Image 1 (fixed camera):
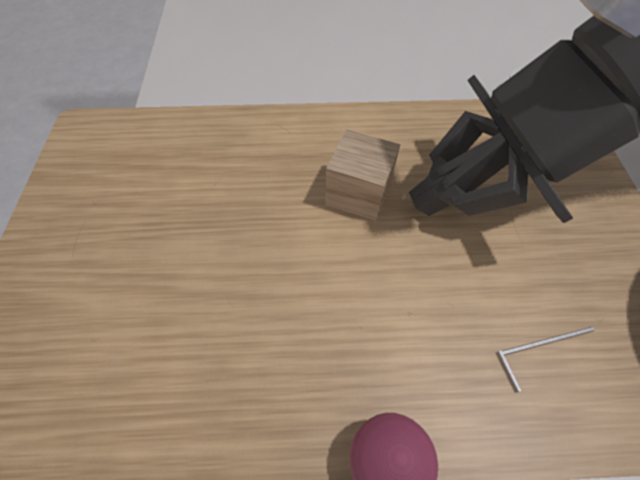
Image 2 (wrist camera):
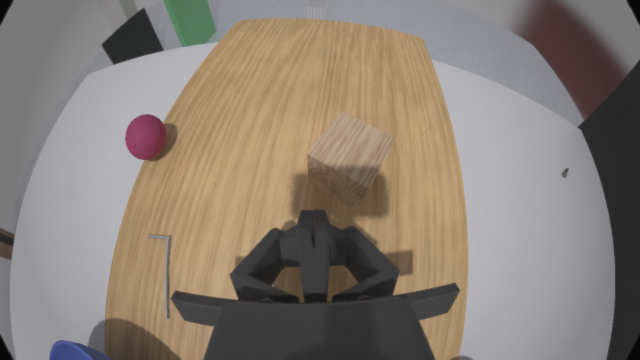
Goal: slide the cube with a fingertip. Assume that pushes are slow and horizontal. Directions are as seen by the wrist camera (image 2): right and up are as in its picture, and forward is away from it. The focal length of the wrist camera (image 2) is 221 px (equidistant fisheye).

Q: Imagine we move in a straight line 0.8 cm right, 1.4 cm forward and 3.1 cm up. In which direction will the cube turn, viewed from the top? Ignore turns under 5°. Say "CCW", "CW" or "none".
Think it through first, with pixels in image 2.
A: The push goes from (313, 223) to (325, 177).
In image 2, it goes mostly up.
The center of mass is at (349, 161). Projected to the push's height, it's at (347, 170).
The push's line passes left of the center of mass.
Pushing up, left of the center of mass, turns it clockwise.
Answer: CW
